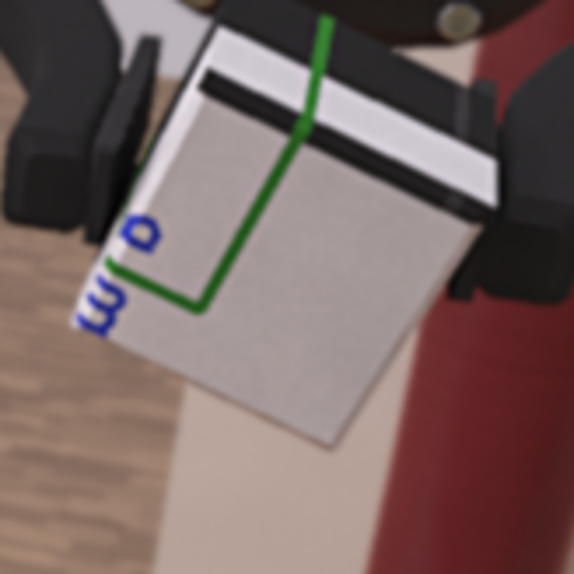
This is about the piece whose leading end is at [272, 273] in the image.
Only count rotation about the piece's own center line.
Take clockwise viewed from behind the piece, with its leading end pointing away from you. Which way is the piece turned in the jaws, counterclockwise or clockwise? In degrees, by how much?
18 degrees counterclockwise
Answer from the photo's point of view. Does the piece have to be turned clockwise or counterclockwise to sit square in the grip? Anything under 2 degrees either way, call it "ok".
counterclockwise
